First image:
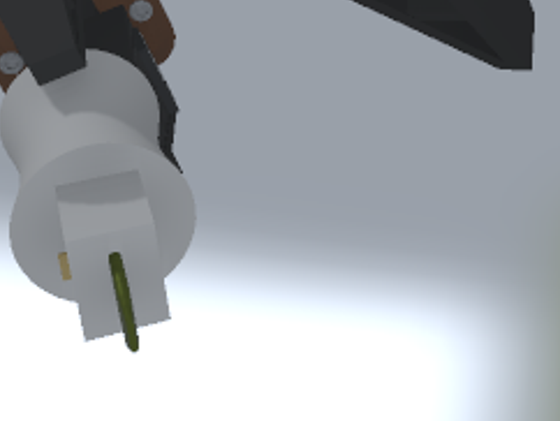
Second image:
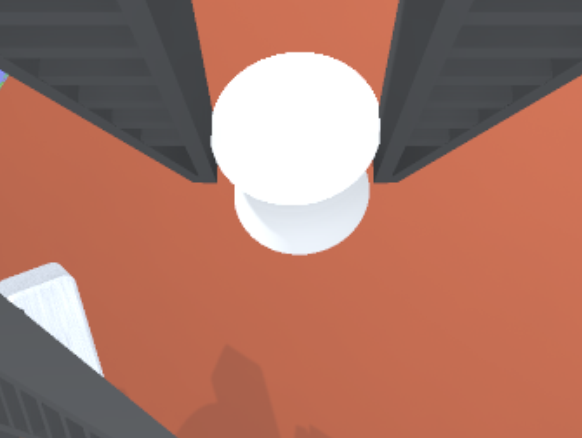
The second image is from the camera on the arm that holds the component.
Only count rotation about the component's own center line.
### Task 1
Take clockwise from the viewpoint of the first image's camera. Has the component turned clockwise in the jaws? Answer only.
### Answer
Yes
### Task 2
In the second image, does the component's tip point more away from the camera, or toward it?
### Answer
Away
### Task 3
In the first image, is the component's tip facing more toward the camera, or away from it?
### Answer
Toward
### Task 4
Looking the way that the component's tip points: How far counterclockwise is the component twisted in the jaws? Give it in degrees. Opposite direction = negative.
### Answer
15
